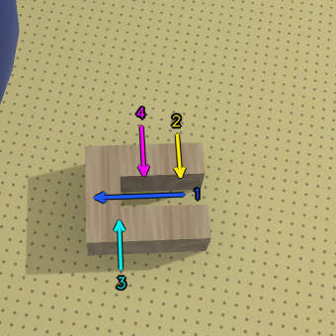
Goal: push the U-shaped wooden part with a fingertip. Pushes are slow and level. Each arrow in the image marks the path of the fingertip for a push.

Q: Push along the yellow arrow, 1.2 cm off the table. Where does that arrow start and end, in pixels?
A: From [177, 134] to [180, 176]

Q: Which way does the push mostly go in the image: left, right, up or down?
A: down

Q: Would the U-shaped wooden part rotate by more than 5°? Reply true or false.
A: true
